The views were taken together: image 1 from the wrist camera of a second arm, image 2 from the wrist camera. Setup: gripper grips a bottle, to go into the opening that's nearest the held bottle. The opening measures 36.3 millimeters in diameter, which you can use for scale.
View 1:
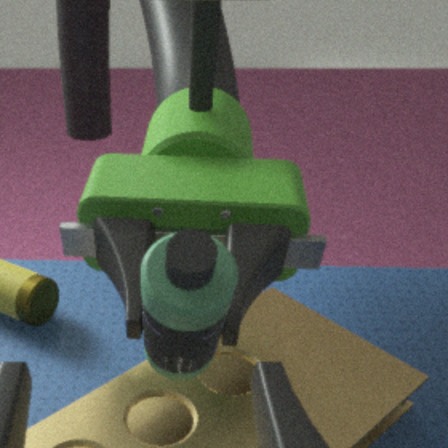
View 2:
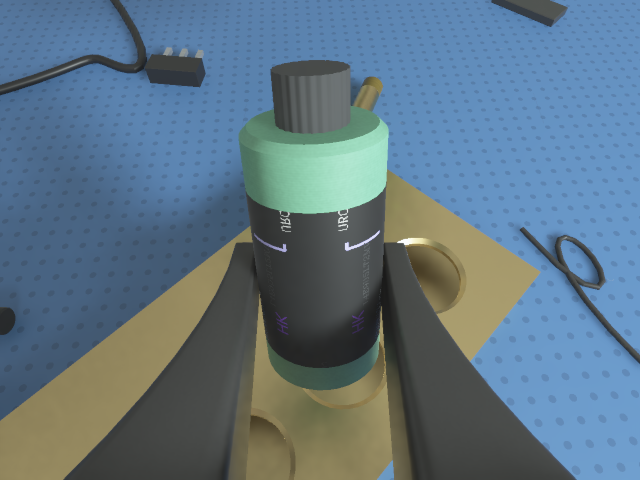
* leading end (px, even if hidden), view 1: (179, 348)
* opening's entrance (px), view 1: (160, 416)
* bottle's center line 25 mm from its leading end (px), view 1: (182, 327)
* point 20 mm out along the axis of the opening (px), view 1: (160, 391)
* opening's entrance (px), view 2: (341, 358)
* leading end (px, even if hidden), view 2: (323, 350)
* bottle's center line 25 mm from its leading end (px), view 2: (320, 288)
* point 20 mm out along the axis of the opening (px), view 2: (344, 340)
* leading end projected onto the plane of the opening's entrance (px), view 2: (322, 385)
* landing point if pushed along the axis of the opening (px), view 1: (176, 402)
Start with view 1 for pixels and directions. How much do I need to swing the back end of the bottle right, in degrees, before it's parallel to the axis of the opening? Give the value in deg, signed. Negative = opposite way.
-1
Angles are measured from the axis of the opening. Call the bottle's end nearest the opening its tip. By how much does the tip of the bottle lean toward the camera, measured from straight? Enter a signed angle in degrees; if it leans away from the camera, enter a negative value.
-25°
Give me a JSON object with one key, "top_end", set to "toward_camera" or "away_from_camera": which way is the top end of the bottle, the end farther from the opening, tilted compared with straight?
{"top_end": "toward_camera"}
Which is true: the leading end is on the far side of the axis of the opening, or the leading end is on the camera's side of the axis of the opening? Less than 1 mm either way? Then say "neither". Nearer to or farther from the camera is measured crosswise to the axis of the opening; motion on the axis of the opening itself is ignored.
far side
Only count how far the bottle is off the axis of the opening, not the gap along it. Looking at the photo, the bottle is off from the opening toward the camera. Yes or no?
No
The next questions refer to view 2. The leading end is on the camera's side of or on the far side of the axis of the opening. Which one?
camera's side
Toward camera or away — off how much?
12 mm toward the camera.
